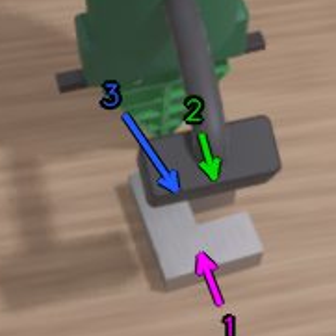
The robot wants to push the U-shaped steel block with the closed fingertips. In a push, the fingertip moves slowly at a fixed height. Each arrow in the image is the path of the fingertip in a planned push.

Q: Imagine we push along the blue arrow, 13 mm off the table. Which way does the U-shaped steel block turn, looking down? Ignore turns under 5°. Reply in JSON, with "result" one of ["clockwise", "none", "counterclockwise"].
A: {"result": "none"}
